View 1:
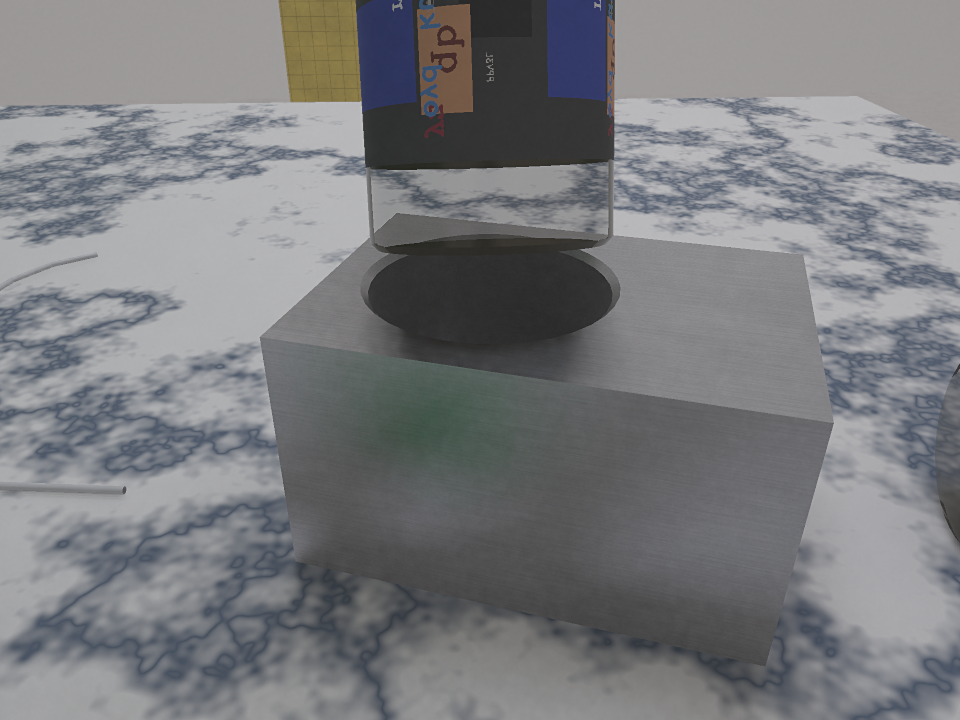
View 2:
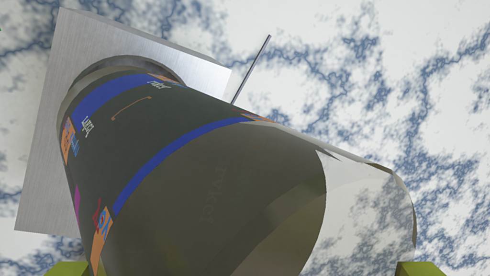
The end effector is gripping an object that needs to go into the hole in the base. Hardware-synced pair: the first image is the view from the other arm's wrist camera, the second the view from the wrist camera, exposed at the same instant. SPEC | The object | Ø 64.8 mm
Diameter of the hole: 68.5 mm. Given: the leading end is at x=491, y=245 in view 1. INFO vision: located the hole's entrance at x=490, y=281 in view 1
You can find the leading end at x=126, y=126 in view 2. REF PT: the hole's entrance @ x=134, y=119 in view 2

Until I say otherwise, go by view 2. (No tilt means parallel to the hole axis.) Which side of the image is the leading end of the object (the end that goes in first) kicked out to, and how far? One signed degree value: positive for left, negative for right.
17°
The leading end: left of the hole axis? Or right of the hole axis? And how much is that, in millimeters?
3 mm left
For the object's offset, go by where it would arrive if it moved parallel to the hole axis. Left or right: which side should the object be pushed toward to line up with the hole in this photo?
right
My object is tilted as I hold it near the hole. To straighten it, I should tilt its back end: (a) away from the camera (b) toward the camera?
a
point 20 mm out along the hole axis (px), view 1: x=490, y=213
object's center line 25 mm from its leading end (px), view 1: x=489, y=149
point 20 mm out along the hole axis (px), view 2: x=131, y=130
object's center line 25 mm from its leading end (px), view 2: x=139, y=139
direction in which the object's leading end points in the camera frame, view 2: [-0.55, -0.30, 0.78]
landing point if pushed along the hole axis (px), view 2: x=127, y=119
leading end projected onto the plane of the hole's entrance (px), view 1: x=491, y=286
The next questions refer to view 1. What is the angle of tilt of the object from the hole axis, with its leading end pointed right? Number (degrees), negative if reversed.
2
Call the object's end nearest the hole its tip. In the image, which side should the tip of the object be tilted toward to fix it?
Left
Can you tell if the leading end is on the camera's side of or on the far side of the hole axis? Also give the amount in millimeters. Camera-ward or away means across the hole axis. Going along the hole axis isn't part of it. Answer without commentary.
3 mm to the camera's side
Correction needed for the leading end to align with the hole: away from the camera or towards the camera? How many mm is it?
3 mm away
